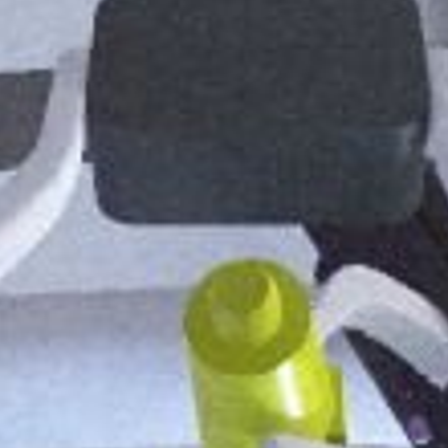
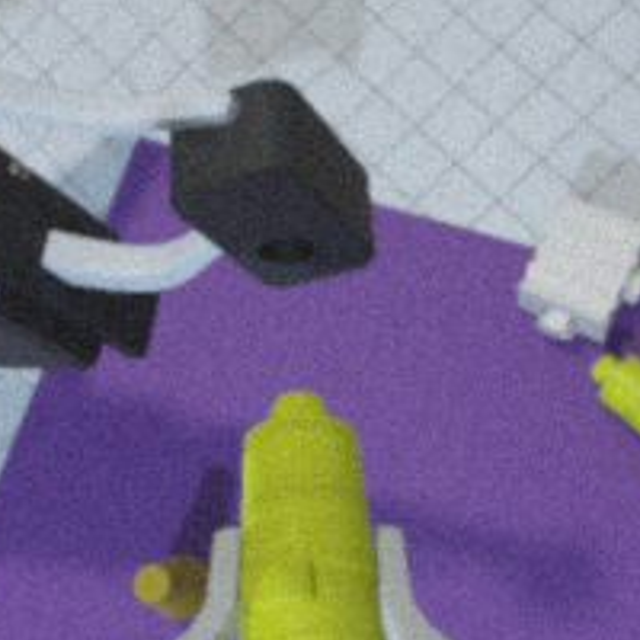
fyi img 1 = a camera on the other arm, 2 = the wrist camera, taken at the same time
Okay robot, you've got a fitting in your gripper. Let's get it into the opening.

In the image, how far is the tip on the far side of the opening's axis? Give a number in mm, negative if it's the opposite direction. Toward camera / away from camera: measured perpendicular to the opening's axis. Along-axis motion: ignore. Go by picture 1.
2.5
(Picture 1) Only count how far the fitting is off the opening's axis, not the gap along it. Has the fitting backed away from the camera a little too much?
Yes
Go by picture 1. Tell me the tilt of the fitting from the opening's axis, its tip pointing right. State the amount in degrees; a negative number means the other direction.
-6
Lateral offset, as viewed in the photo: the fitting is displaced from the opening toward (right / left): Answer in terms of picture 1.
Right
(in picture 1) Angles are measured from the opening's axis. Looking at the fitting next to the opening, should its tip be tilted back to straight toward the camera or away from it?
Its tip should be tilted back away from the camera.
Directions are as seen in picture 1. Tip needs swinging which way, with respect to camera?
Away from the camera.
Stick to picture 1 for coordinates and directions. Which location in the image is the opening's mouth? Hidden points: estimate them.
(204,160)
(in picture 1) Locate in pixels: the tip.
(241,289)
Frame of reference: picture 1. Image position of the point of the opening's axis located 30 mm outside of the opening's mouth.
(210,319)
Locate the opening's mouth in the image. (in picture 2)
(287,253)
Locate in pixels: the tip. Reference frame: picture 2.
(298,401)
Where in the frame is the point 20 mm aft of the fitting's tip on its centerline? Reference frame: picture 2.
(306,529)
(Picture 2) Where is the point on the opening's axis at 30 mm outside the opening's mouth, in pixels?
(295,428)
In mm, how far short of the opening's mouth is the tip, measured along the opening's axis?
27.5 mm
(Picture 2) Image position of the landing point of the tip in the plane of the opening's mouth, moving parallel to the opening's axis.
(290,239)
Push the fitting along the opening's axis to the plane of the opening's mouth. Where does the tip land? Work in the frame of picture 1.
(239,142)
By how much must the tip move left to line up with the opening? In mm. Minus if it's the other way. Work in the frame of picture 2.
0.7
